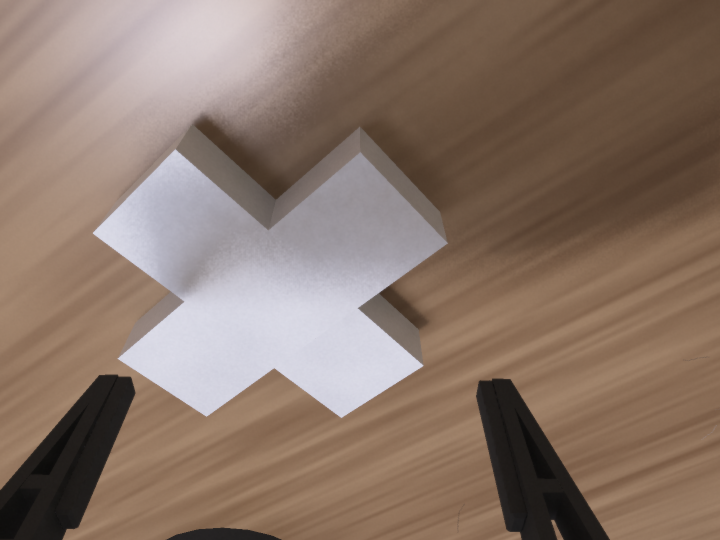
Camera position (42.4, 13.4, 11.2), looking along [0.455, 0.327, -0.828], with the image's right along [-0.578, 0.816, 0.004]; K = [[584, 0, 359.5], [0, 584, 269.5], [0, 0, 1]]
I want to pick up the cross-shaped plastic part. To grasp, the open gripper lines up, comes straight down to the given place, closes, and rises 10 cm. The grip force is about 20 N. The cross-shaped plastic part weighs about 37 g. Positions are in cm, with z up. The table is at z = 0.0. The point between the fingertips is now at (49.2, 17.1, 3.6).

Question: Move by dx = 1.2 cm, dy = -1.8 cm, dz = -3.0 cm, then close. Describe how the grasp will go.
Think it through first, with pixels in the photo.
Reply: Open fingertips: (81, 283) and (360, 287)
Their height above the table: 0.6 cm
Way in: a finger hits the cross-shaped plastic part at (362, 298).
Answer: A finger hits the cross-shaped plastic part on the way in.

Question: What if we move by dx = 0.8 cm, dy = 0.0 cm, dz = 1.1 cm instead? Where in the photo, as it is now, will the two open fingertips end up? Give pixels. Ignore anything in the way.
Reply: (94, 459) and (457, 462)

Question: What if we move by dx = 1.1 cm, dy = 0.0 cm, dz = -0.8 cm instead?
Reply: (124, 387) and (432, 390)

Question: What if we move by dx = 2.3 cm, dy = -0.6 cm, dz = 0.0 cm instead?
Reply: (59, 439) and (377, 442)
